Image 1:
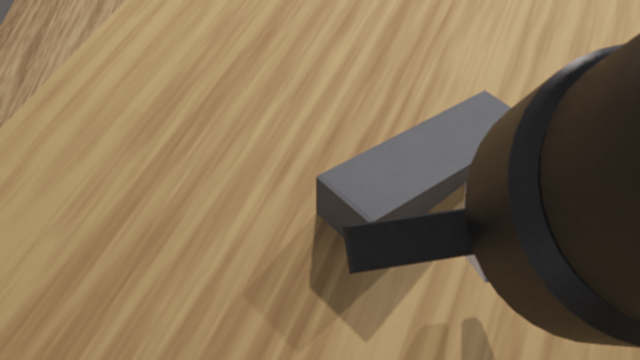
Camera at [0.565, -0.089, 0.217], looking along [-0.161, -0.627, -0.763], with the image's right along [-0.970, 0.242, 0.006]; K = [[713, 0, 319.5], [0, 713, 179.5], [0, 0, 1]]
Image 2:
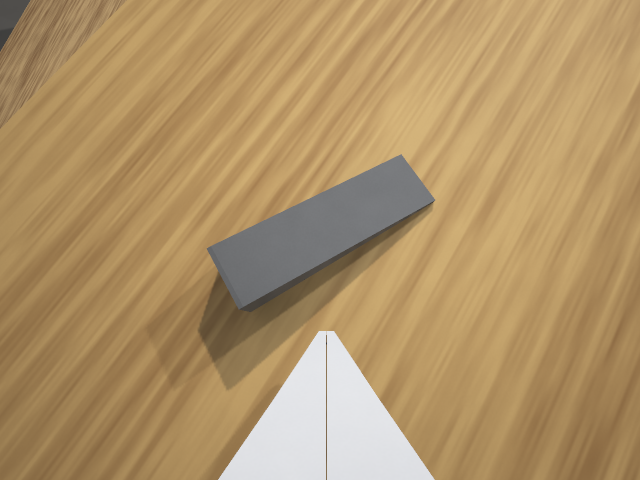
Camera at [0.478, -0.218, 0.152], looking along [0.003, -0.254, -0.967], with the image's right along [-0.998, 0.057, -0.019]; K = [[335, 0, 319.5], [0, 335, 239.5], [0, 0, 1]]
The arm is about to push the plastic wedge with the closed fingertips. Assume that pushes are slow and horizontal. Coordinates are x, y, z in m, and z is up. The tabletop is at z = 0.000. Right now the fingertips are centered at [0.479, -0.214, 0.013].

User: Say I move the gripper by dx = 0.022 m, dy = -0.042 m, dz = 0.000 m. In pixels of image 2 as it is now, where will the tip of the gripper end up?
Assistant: [270, 240]

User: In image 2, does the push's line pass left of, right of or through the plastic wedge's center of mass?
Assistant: Left of it

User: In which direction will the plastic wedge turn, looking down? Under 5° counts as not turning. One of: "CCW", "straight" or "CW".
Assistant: CW

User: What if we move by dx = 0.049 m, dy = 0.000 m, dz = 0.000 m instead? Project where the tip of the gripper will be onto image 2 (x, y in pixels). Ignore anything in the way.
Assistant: [203, 344]
